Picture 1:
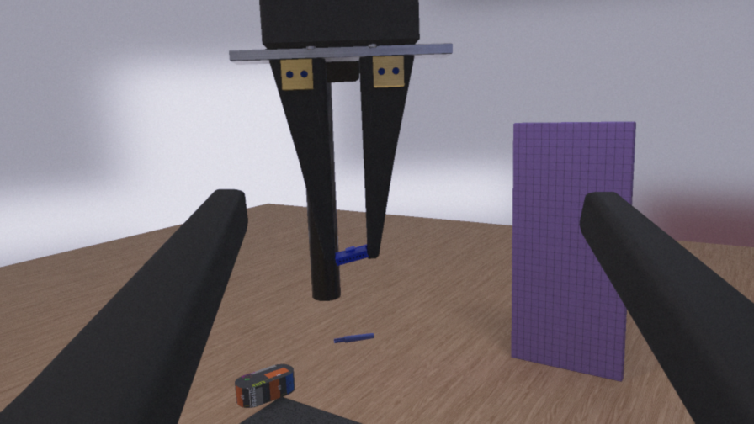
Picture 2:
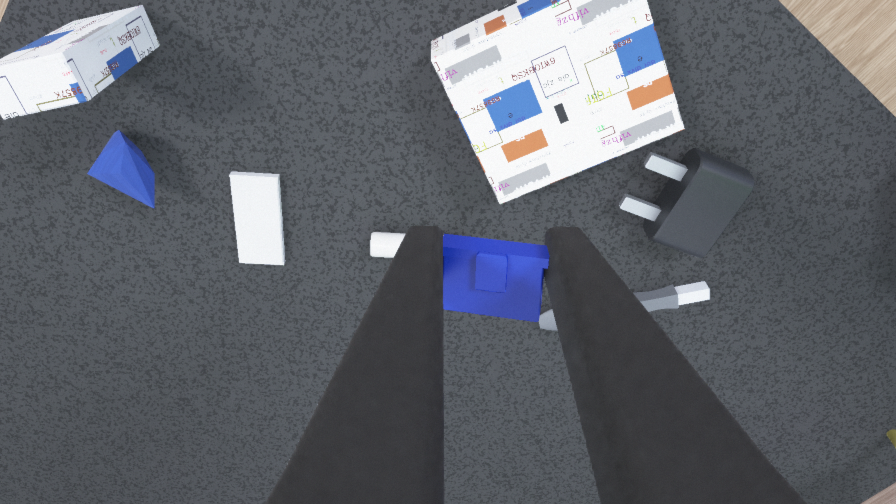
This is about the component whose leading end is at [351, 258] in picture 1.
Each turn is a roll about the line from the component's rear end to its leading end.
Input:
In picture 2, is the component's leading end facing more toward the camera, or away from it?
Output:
away

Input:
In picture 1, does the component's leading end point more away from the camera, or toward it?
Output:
toward

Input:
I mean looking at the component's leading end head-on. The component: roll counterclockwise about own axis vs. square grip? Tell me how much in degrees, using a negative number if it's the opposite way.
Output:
13
